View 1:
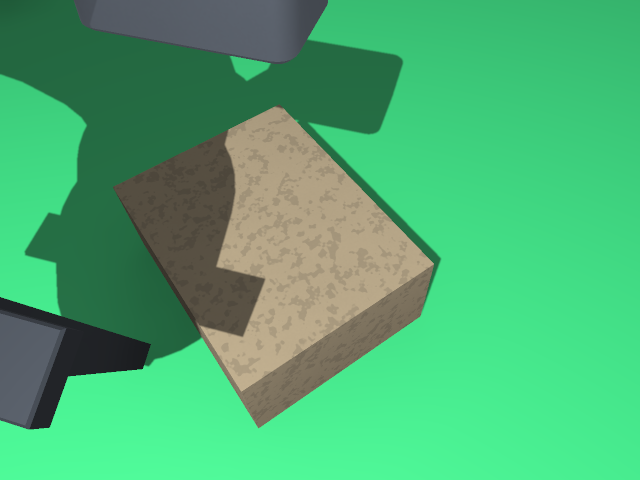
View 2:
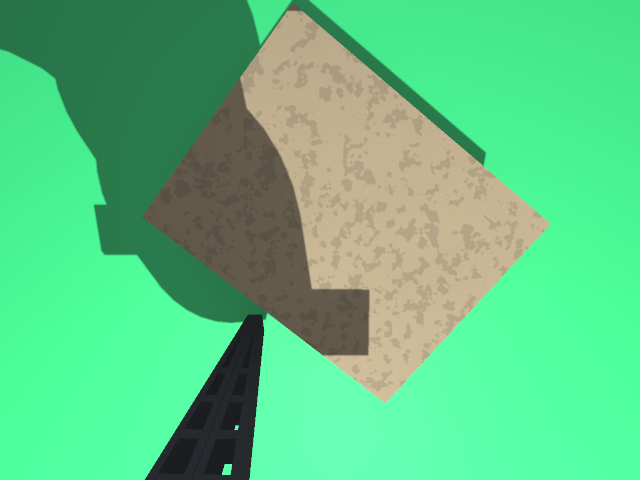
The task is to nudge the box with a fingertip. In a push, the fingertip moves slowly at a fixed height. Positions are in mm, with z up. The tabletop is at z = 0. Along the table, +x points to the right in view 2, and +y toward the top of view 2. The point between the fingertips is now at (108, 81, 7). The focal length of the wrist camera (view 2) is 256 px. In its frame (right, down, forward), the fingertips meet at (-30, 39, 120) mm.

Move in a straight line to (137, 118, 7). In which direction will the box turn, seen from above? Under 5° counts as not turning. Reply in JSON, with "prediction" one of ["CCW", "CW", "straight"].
{"prediction": "straight"}

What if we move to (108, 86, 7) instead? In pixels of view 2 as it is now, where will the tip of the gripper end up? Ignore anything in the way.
(255, 312)

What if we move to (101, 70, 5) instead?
(242, 342)
